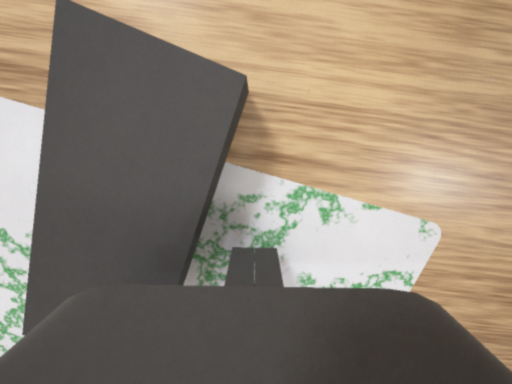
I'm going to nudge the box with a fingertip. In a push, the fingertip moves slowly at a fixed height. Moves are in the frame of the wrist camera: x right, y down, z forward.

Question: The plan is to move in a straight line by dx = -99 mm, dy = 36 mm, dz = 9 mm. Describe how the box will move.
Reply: It slides, and turns clockwise by about 30° (seen from above).

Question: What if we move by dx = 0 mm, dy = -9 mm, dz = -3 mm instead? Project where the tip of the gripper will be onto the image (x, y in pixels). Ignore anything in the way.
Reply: [254, 245]

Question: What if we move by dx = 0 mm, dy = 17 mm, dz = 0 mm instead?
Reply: [254, 290]
